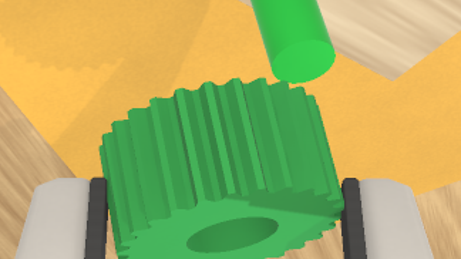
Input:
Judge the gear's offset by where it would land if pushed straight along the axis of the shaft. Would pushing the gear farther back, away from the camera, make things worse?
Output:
No

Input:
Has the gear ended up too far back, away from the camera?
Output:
No

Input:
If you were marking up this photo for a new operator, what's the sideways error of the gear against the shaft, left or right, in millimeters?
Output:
Left, 14.0 mm

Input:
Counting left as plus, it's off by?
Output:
14.0 mm

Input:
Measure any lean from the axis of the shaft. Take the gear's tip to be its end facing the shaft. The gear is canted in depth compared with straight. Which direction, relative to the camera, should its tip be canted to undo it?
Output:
Away from the camera

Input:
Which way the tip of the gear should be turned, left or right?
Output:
It should be turned to the left.
